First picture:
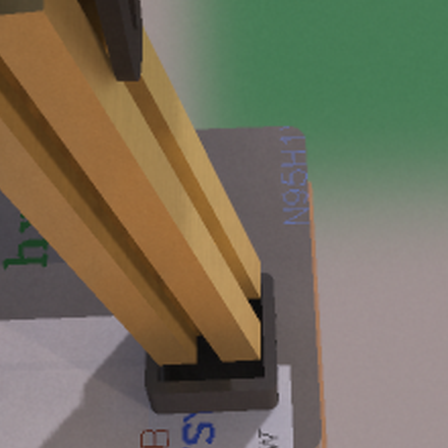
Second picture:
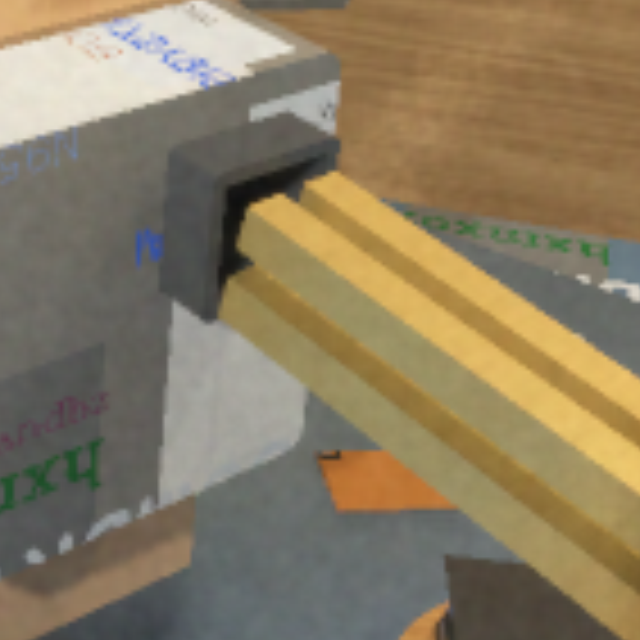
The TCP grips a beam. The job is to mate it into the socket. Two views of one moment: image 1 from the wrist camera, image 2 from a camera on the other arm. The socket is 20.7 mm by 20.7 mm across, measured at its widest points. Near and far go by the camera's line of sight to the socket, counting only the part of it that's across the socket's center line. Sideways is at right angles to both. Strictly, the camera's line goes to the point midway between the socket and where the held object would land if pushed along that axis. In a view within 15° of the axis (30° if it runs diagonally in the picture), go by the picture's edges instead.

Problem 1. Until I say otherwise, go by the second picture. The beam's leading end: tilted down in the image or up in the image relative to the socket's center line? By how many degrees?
3° up
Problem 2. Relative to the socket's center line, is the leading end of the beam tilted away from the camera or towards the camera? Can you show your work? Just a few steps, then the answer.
Leading end at (277, 243)
50 mm back along its center line: (555, 448)
If it were straight, that would be at (542, 414)
The difference has a component of 35.4 px away from the camera
At about 3.9 px/mm, that's 35.4 / 3.9 = 9.1 mm
Its tail end leans asin(9.1 / 50) = 10° that way, so its leading end points towards the camera
Answer: towards
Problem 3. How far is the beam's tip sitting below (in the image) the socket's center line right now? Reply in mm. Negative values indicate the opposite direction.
1.3
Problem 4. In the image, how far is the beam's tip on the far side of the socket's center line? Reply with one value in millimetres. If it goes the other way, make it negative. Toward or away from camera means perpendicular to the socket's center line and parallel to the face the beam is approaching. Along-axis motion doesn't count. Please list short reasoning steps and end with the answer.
The second picture: leading end at (277, 243), socket at (272, 229)
The first picture: leading end at (210, 313), socket at (210, 331)
Let g be the gap along the axis, d the offset away from the second picture's camera, and s the offset downward in the second picture
s ≈ 1.3 mm
In the second picture it looks 1.7 mm out along the axis: 0.79 g + 0.61 d = 1.7
In the first picture it looks 3.5 mm out along the axis: 0.44 g - 0.62 d + 0.65 s = 3.5
Solving: g = 3.5 mm, d = -1.8 mm
Answer: -1.8
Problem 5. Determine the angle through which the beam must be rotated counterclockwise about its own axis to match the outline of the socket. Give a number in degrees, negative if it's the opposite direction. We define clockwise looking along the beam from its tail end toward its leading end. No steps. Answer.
3
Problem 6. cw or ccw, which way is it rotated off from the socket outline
cw
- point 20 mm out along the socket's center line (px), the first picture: (203, 284)
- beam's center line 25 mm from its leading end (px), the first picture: (178, 266)
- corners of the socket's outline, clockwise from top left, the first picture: (159, 287), (261, 283), (264, 377), (157, 382)
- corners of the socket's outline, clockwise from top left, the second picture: (225, 186), (328, 152), (315, 270), (215, 307)
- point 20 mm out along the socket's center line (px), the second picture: (366, 290)
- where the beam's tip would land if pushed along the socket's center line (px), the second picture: (261, 232)
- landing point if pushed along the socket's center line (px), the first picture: (211, 321)
